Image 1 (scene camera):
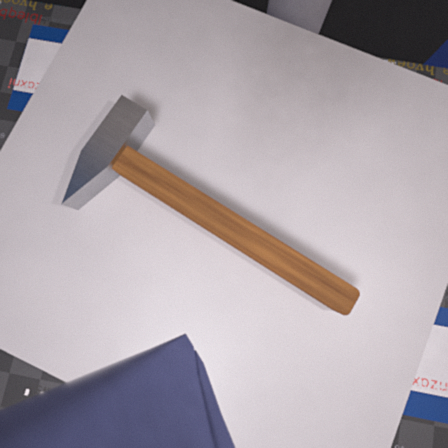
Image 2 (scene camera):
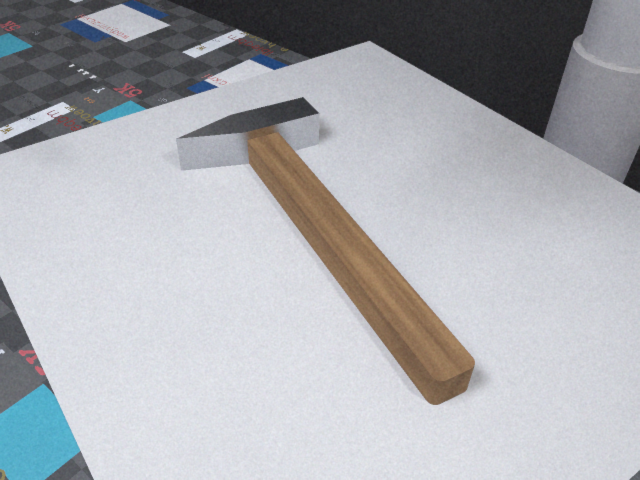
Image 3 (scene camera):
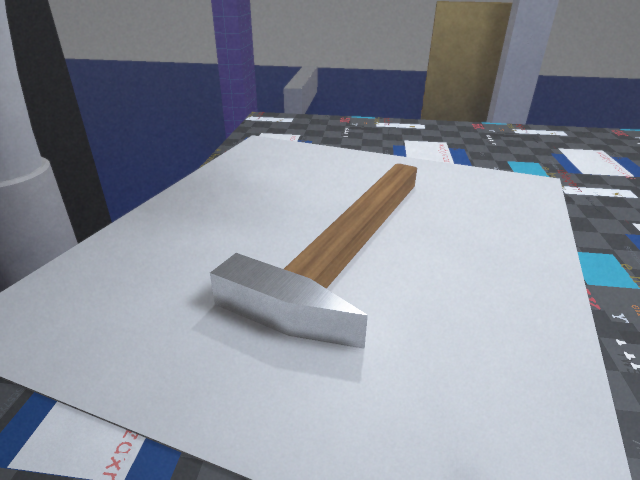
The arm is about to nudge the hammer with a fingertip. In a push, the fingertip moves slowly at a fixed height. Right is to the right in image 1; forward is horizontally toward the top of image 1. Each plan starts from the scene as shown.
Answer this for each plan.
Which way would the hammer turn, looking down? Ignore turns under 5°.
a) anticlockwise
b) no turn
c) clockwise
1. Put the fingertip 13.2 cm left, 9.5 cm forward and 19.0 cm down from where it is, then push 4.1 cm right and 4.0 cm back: a
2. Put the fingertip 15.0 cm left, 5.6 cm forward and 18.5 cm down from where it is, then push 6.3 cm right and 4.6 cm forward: a
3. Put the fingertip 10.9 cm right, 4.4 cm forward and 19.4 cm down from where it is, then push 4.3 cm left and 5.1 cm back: c
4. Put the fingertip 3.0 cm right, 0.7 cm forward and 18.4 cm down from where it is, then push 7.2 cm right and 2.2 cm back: b
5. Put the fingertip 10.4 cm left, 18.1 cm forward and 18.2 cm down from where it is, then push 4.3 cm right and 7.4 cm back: c
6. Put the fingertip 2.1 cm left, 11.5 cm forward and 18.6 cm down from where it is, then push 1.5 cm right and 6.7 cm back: c
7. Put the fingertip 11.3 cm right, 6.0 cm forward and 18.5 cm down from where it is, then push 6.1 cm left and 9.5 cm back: c
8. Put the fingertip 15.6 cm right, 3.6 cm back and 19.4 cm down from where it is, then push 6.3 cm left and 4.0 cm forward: b
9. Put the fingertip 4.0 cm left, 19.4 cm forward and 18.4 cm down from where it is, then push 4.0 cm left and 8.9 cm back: b
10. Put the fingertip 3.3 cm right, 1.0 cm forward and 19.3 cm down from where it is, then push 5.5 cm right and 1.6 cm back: b
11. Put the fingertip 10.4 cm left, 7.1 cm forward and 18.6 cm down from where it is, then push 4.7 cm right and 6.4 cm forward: a
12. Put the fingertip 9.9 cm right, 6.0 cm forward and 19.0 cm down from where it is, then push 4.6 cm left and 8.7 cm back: c
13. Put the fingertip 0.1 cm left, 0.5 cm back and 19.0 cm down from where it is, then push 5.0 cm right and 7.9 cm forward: a
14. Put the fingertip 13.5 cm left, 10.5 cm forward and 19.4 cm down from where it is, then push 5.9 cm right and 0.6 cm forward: b
